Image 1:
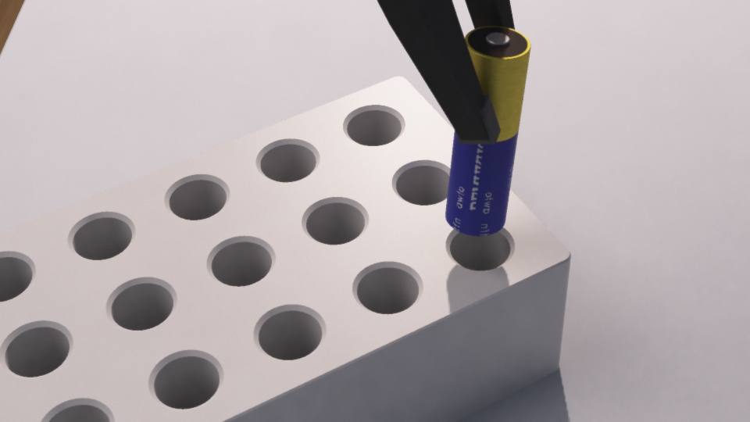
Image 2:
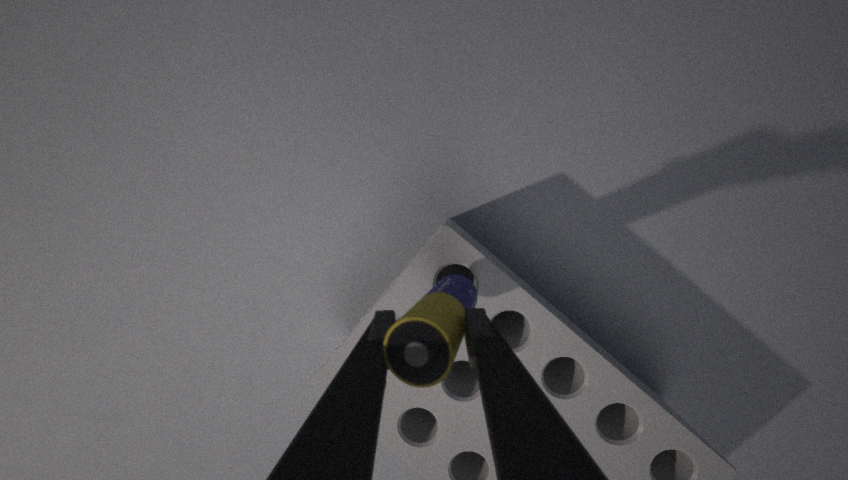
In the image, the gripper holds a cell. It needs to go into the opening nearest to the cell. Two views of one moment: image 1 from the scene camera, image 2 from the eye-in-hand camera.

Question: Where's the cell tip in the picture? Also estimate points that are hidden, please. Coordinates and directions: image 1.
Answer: [475, 218]

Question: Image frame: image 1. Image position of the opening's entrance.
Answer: [480, 245]

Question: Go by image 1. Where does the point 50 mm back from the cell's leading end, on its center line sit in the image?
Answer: [490, 95]

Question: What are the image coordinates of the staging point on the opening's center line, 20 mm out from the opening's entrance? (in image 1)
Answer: [481, 205]

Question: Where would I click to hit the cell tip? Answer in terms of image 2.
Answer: [456, 295]

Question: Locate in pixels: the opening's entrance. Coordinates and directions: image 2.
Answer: [455, 284]

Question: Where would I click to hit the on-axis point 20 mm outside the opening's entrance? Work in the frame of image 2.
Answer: [455, 294]

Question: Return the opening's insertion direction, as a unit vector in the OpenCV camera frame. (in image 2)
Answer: [0.09, -0.11, 0.99]

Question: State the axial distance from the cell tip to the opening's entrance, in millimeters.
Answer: 13.3 mm

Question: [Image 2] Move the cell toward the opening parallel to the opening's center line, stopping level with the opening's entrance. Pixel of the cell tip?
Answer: [456, 288]

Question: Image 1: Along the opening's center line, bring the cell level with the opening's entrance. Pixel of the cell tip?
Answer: [474, 244]

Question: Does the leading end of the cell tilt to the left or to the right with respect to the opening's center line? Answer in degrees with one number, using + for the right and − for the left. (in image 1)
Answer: -4

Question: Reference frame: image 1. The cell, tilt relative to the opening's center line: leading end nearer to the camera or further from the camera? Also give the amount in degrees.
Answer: nearer, 8 degrees

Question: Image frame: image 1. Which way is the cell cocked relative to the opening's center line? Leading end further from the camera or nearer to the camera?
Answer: nearer

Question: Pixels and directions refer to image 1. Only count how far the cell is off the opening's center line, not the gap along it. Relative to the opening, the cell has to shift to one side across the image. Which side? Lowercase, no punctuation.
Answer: right

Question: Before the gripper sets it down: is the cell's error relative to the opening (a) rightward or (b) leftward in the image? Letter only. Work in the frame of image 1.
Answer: b

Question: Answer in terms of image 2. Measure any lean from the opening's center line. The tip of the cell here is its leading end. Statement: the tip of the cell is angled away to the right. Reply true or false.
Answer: true

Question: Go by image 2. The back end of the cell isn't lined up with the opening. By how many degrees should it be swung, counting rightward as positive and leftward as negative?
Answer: +9°
